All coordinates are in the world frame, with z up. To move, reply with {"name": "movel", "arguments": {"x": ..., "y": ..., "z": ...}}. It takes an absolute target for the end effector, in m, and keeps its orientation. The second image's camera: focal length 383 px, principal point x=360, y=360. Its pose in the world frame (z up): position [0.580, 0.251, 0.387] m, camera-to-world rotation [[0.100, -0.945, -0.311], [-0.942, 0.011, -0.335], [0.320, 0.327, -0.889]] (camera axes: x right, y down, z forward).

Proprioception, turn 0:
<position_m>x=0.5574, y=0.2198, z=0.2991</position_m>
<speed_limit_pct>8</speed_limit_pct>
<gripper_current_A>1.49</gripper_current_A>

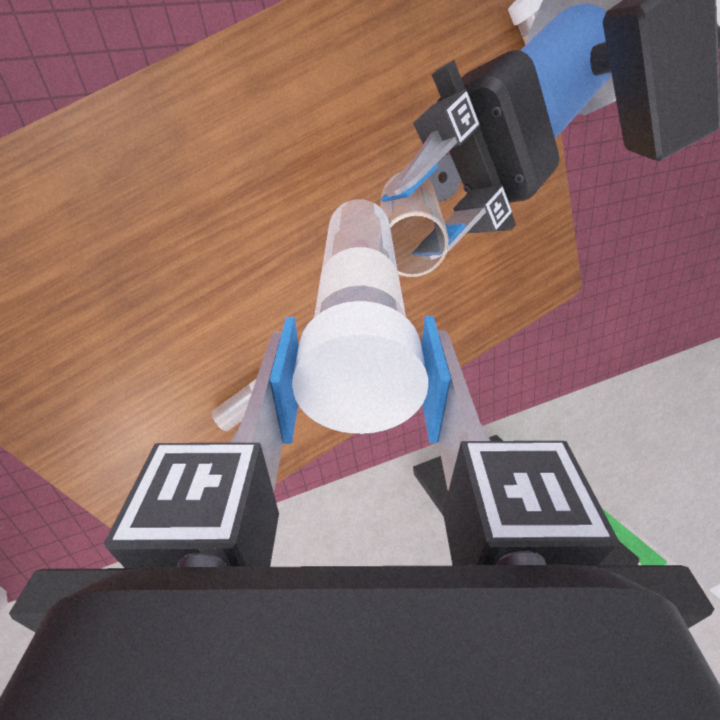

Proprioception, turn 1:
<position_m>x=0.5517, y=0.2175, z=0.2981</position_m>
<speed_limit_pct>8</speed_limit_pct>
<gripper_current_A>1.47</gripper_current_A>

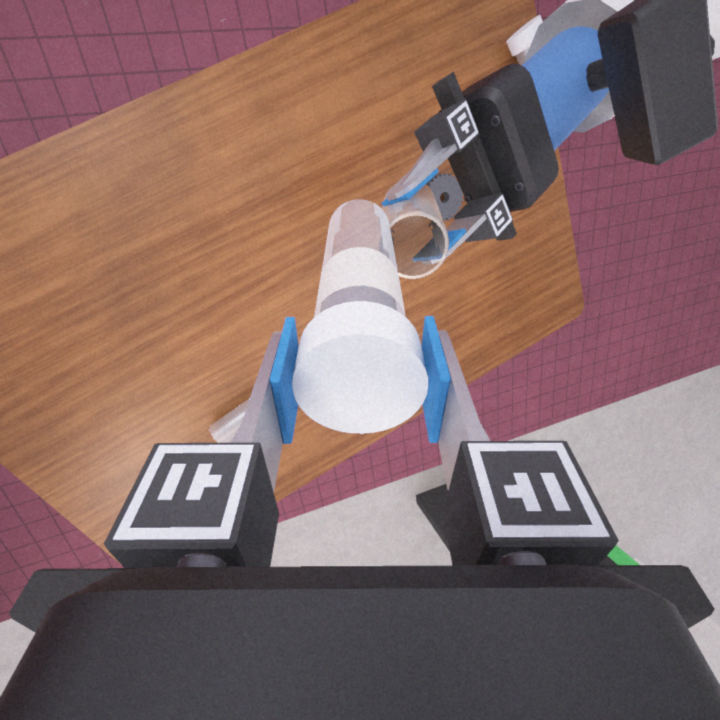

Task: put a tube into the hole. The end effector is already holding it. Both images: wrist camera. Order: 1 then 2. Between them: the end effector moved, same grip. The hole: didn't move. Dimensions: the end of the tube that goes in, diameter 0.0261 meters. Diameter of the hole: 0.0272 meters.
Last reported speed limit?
8%
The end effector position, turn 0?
x=0.5574, y=0.2198, z=0.2991
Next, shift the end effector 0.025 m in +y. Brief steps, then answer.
Now at x=0.5517, y=0.2175, z=0.2981
Move by x=0.0000, y=0.0250, z=0.0000
x: 0.5517 + 0.0000 = 0.5517
y: 0.2175 + 0.0250 = 0.2425
z: 0.2981 + 0.0000 = 0.2981
Answer: {"name": "movel", "arguments": {"x": 0.5517, "y": 0.2425, "z": 0.2981}}
